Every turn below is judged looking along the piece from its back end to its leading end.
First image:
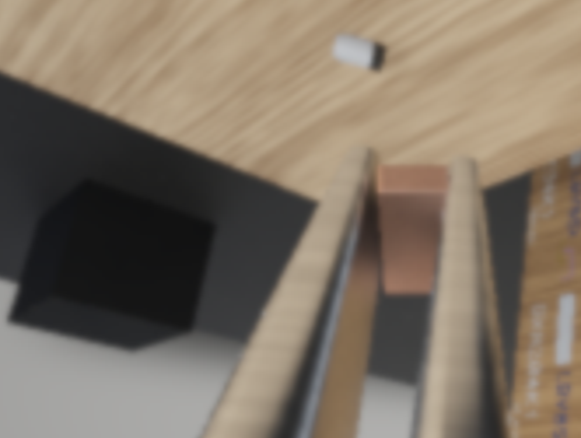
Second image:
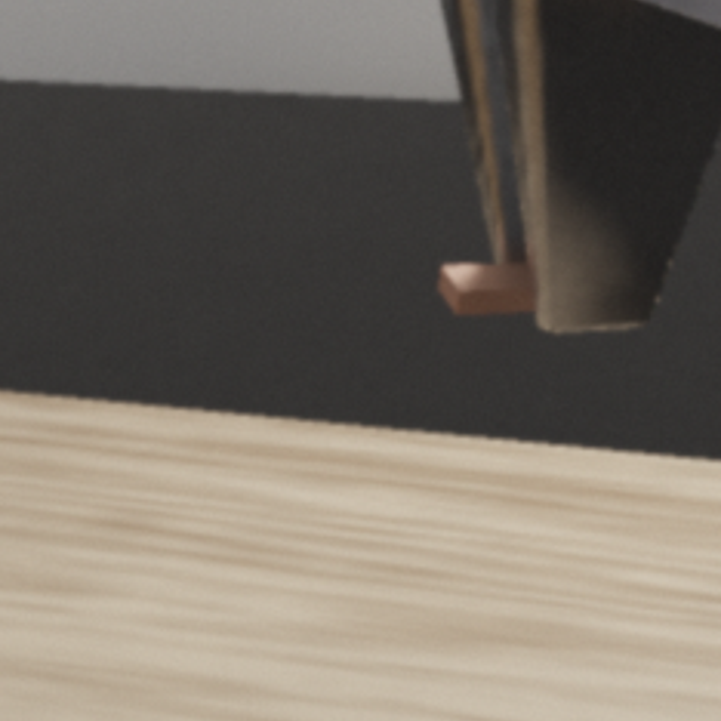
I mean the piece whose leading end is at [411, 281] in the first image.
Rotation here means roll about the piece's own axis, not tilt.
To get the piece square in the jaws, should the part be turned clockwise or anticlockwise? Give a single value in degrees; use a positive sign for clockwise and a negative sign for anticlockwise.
9
